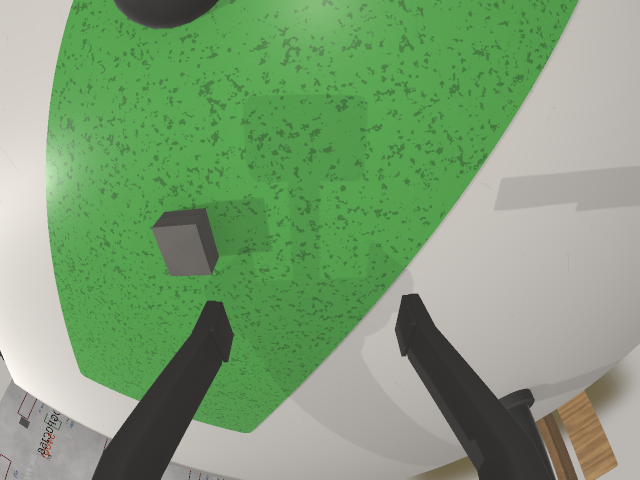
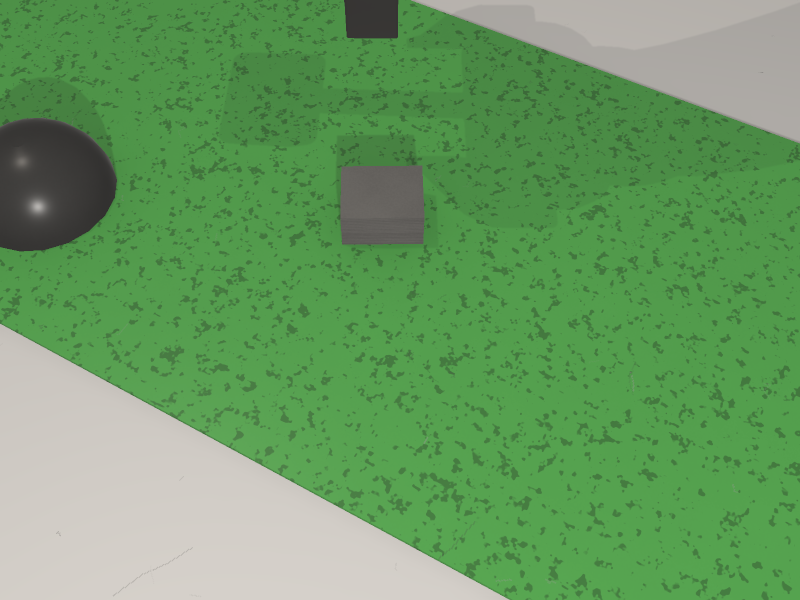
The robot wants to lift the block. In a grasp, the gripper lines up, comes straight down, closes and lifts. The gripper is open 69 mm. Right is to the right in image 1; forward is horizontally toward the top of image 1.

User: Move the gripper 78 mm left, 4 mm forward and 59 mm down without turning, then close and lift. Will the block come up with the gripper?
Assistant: Yes

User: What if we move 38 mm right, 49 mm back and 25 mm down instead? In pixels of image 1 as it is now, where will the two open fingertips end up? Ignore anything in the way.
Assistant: (319, 341) and (434, 332)

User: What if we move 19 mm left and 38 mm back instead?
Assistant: (209, 365) and (345, 365)

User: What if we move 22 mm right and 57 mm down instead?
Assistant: (289, 240) and (412, 236)

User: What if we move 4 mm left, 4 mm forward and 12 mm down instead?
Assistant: (224, 291) and (384, 286)
